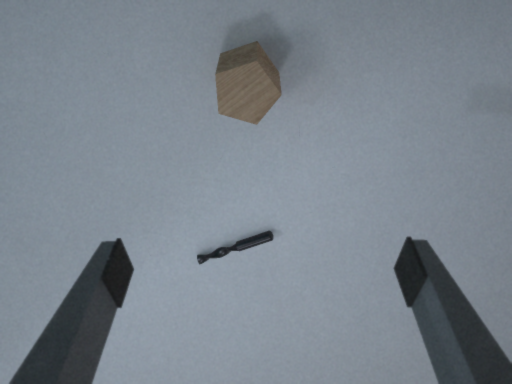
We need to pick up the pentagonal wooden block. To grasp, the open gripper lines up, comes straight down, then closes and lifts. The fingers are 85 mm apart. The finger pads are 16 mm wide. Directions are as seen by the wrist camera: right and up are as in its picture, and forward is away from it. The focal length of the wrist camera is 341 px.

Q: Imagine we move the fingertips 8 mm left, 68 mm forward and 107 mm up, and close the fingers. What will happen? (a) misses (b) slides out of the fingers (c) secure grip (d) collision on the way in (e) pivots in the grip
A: a
